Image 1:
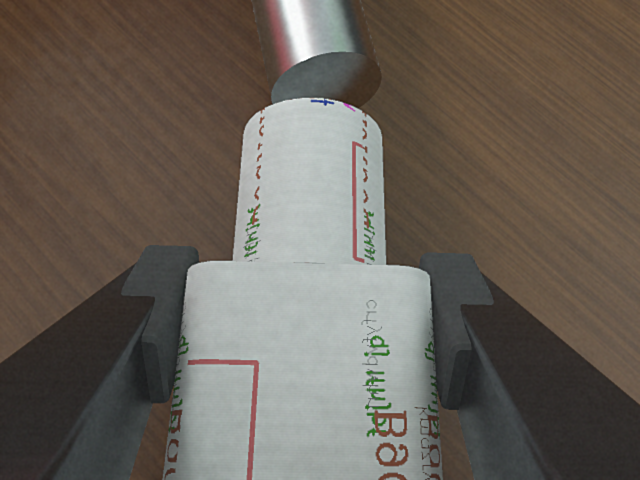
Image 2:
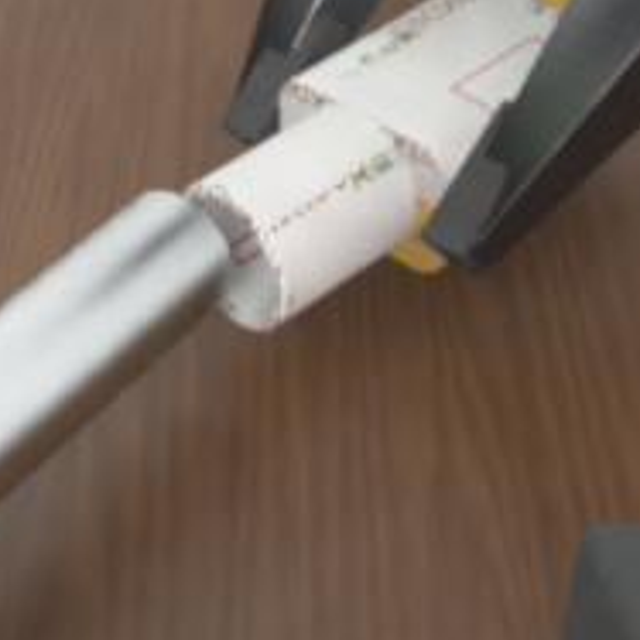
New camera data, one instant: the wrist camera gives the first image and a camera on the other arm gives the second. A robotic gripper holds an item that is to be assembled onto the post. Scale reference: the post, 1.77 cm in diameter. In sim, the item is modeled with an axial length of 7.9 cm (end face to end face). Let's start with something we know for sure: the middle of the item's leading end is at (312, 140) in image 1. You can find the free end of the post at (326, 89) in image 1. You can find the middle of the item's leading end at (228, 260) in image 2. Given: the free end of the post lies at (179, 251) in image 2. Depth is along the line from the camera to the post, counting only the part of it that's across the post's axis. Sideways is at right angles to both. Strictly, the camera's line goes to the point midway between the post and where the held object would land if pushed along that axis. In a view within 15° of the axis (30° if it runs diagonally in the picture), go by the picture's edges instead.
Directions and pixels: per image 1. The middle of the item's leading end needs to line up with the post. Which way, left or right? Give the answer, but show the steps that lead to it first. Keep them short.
Leading end at (312, 140), post at (326, 89)
Gap along the axis ≈ 6.2 mm
Pushed straight on, it lands at (305, 107)
Its miss has a component of 24.7 px left
Scale that way ≈ 6.25 px/mm
Offset = 24.7 / 6.25 = 4.0 mm
Final answer: right

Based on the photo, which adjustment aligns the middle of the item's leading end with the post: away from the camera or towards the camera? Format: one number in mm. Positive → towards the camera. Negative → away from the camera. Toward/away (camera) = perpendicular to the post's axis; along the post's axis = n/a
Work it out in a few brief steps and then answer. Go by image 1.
Image 1: leading end at (312, 140), post at (326, 89)
Image 2: leading end at (228, 260), post at (179, 251)
Let g be the gap along the axis, d the offset away from image 1's camera, and s the offset to the right in image 1
s ≈ -3.9 mm
In image 1 it looks 7.0 mm out along the axis: 0.83 g + 0.56 d + 0.02 s = 7.0
In image 2 it looks 4.3 mm out along the axis: 0.78 g - 0.53 d - 0.34 s = 4.3
Solving: g = 6.2 mm, d = 3.5 mm
Final answer: 3.5

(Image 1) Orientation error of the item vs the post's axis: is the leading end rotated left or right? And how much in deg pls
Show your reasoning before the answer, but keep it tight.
Leading end at (312, 140)
30 mm back along its center line: (307, 324)
If it were straight, that would be at (354, 323)
The difference has a component of 44.1 px left
At about 7.14 px/mm, that's 44.1 / 7.14 = 6.2 mm
Its rear end leans asin(6.2 / 30) = 12° that way, so its leading end points right
Final answer: right, 12°

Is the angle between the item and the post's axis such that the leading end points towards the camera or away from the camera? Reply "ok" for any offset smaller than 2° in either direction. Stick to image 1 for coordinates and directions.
away
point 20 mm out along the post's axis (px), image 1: (354, 204)
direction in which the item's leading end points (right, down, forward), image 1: [0.02, -0.92, 0.39]
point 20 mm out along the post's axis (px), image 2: (265, 178)
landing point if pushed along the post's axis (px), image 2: (201, 284)

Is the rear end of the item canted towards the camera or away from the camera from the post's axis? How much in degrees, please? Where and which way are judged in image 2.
towards, 11°

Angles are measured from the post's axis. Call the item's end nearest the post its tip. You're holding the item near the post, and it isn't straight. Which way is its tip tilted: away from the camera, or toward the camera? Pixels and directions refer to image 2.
away
